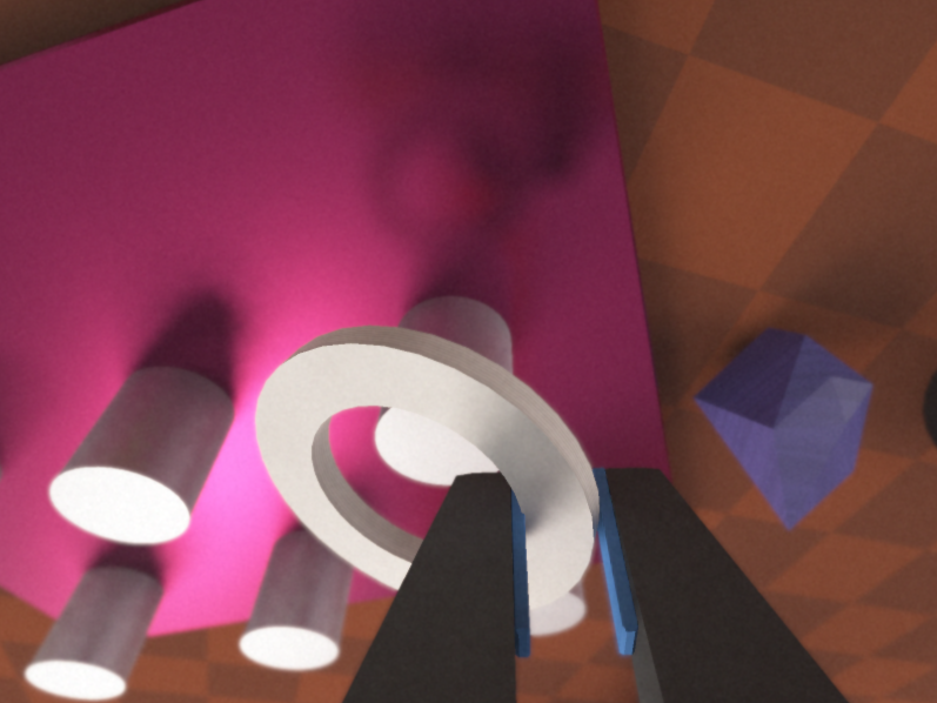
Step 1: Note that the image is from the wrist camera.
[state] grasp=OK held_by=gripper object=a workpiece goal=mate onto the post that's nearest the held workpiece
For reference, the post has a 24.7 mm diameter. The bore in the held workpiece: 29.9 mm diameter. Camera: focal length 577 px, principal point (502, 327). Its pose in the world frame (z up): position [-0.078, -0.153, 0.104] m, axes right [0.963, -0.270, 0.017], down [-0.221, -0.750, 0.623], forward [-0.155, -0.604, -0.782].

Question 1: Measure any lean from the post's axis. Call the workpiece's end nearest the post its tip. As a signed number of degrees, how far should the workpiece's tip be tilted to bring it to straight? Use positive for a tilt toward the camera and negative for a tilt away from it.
+3°
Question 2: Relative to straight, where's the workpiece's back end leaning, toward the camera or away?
It's leaning toward the camera.
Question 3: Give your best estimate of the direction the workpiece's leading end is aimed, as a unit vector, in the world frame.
[0.30, -0.17, -0.94]
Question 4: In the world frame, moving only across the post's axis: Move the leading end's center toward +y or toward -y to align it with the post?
-y
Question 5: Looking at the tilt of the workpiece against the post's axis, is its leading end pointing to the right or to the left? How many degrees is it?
Right, 20°
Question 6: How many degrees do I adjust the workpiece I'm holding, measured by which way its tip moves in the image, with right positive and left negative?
-20°
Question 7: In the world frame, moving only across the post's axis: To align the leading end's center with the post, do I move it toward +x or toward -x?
-x
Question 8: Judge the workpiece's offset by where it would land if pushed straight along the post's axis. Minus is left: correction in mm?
3 mm
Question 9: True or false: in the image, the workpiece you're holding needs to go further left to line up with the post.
False
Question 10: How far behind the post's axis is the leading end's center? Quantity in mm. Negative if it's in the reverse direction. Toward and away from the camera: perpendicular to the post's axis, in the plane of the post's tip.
-16
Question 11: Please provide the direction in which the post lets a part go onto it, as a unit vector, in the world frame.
[0.00, 0.00, -1.00]
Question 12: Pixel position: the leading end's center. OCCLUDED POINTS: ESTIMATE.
(426, 473)
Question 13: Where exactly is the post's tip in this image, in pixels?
(445, 442)
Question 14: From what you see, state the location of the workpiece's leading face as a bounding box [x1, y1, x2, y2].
[275, 325, 600, 587]
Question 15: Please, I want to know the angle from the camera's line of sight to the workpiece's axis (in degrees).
54°
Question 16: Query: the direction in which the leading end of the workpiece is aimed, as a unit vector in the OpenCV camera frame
[0.32, -0.52, 0.79]
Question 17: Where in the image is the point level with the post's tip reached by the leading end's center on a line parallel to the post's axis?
(436, 377)
